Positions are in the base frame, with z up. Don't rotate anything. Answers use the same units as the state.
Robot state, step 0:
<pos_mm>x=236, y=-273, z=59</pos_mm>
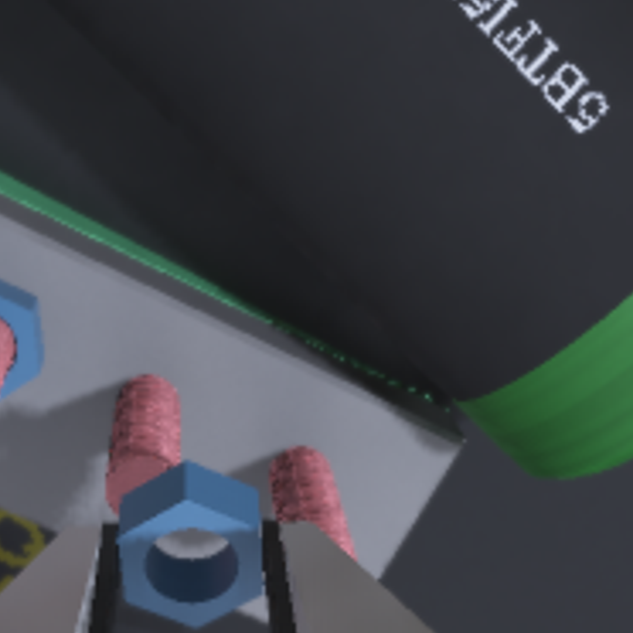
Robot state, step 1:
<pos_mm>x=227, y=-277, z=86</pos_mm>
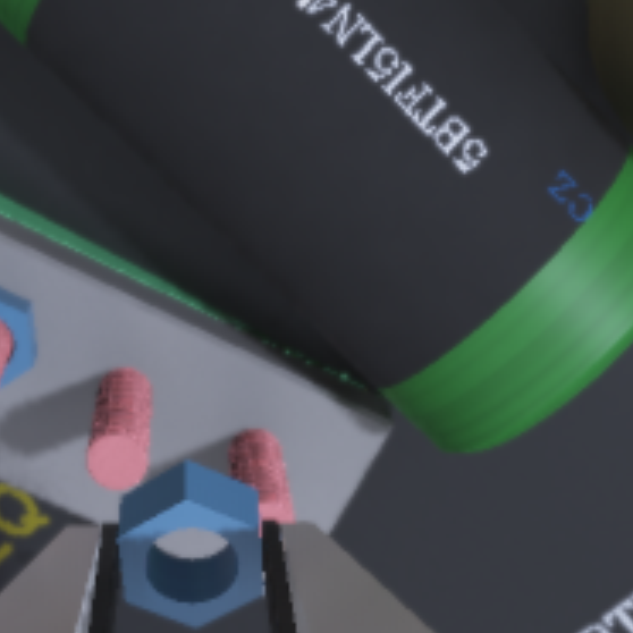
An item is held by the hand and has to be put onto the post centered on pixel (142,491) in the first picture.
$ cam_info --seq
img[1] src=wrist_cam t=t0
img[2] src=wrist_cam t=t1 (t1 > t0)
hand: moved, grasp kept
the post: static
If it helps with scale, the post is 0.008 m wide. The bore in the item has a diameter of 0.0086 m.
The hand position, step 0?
x=236, y=-273, z=59
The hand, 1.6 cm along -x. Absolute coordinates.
x=211, y=-277, z=86
